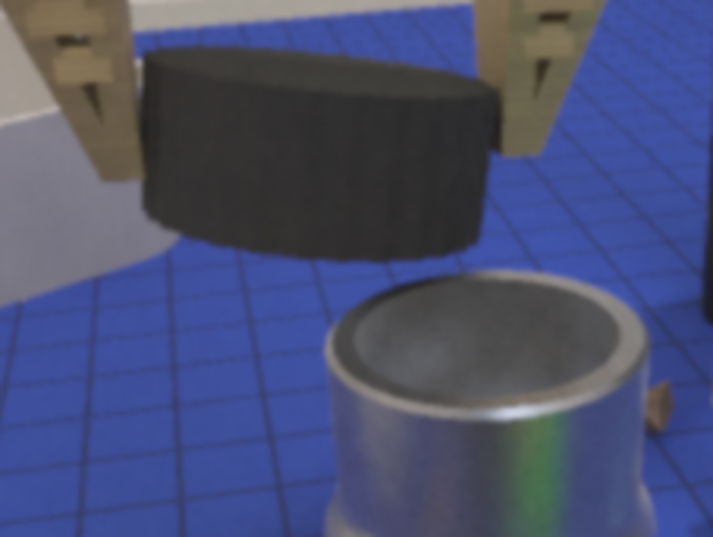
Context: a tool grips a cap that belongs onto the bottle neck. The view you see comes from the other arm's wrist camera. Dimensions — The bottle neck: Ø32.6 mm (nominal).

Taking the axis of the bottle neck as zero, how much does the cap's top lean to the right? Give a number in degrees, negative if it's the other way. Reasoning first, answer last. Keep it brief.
Lower end at [314, 219]
10 mm back along its center line: [319, 128]
If it were straight, that would be at [305, 131]
The difference has a component of 13.3 px to the right
At about 9.11 px/mm, that's 13.3 / 9.11 = 1.5 mm
Its top leans asin(1.5 / 10) = 9° that way, so its lower end points to the left
So: +9
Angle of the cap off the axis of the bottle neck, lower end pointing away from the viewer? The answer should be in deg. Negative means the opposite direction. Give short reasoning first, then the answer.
If it were straight, the cap would be seen about 69° from end-on
It's seen about 78° from end-on
Its top leans 78 - 69 = 9° away from the viewer, so its lower end points toward the viewer
So: -9
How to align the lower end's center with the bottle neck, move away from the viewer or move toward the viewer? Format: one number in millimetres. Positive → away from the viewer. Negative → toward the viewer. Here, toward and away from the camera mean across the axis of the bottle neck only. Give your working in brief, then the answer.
Lower end at [314, 219], bottle neck at [486, 332]
Gap along the axis ≈ 4.1 mm
Pushed straight on, it lands at [317, 253]
Its miss has a component of 88.0 px away from the viewer
Scale that way ≈ 3.81 px/mm
Offset = 88.0 / 3.81 = 23.1 mm
So: -23.1
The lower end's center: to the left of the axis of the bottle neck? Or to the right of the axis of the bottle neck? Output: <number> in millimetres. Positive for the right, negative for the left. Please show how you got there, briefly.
Lower end at [314, 219], bottle neck at [486, 332]
Gap along the axis ≈ 4.1 mm
Pushed straight on, it lands at [317, 253]
Its miss has a component of 163.7 px to the left
Scale that way ≈ 9.23 px/mm
Offset = 163.7 / 9.23 = 17.7 mm
So: -17.7
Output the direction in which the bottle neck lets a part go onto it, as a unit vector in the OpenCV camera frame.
[0.04, 0.82, 0.58]
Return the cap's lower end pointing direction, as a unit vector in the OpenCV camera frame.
[-0.10, 0.89, 0.44]
